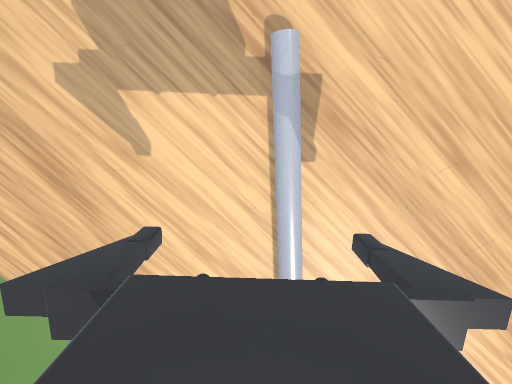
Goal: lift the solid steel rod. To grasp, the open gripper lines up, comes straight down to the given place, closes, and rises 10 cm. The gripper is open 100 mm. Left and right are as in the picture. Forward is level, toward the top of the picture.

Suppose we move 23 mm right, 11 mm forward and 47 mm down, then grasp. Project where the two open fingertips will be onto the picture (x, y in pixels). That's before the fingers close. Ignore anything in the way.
(218, 194) and (362, 200)

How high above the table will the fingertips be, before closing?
7 mm

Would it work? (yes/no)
yes

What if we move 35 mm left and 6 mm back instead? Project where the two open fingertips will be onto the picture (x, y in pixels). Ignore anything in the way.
(95, 246) and (285, 252)
